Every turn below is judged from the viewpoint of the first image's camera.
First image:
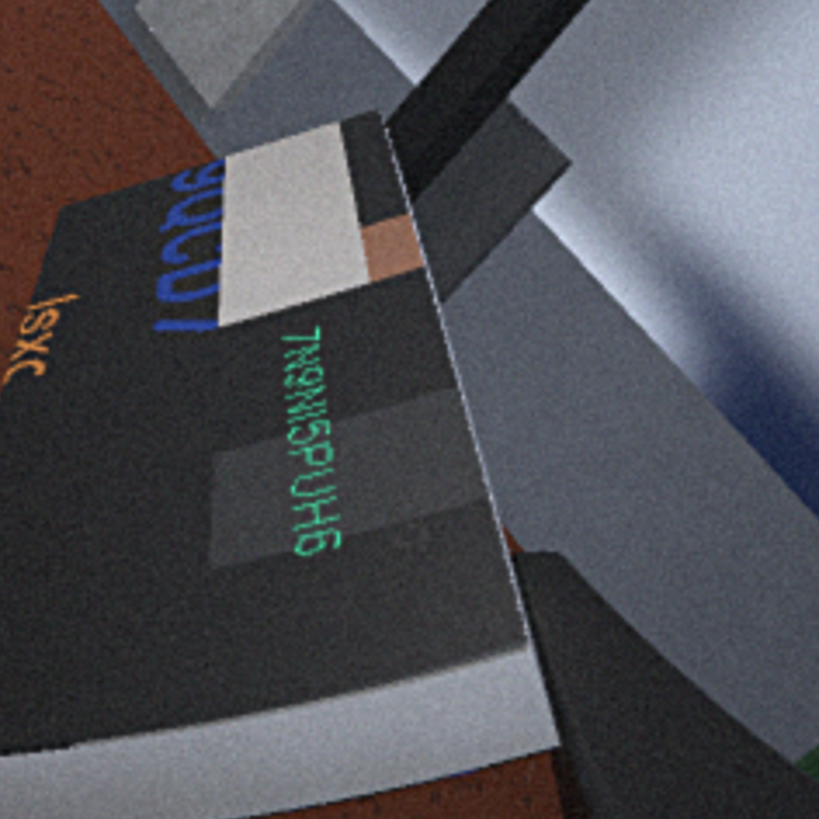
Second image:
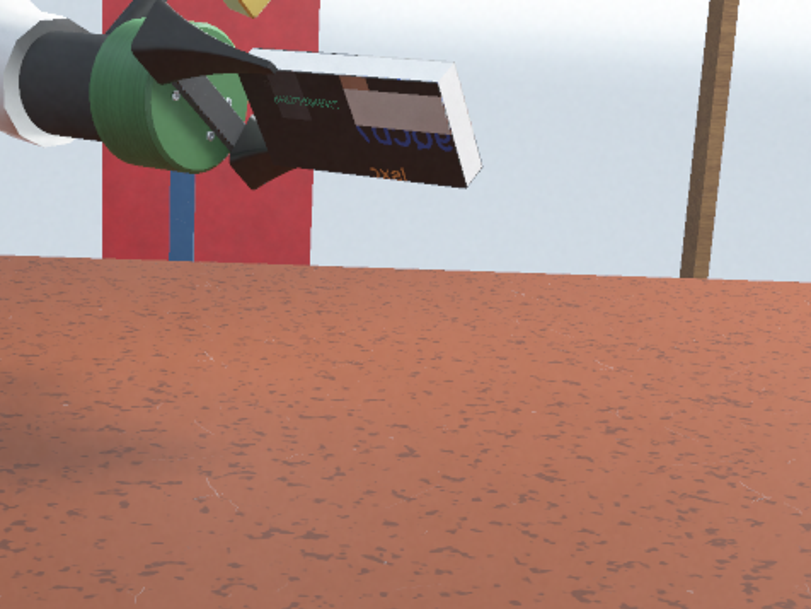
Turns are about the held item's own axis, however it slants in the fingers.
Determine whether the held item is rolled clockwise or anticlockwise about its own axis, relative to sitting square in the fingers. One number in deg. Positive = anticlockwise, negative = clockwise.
18.6

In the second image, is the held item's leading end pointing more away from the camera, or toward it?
Toward

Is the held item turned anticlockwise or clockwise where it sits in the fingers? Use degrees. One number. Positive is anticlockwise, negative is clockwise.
18.6
